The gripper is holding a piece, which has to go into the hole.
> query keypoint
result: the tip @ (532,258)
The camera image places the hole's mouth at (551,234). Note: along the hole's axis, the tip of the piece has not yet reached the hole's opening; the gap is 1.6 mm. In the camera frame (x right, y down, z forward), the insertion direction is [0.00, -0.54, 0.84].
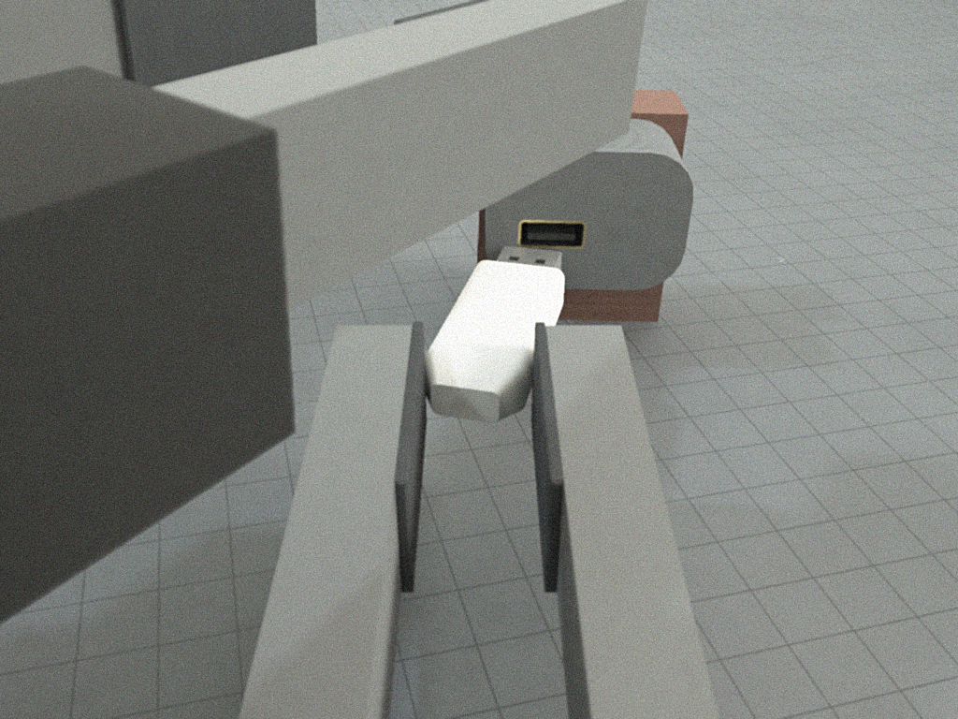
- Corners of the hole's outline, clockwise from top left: (521,221), (584,223), (582,246), (520,245)
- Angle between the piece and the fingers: 14°
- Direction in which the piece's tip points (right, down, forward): [0.25, -0.51, 0.82]
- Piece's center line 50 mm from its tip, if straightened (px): (547,398)
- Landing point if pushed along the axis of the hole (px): (532,254)
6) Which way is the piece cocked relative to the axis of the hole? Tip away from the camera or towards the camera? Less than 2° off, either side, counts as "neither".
Away
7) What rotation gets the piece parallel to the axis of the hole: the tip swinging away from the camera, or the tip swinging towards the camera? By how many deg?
Towards, 3°
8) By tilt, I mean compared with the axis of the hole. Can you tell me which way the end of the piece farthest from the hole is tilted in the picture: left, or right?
Left
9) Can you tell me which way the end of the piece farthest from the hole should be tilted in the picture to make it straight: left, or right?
Right
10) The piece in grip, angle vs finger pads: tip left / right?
Right
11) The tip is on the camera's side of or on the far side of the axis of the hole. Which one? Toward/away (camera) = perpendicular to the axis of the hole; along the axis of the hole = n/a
Far side
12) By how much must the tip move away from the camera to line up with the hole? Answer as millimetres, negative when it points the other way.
-4
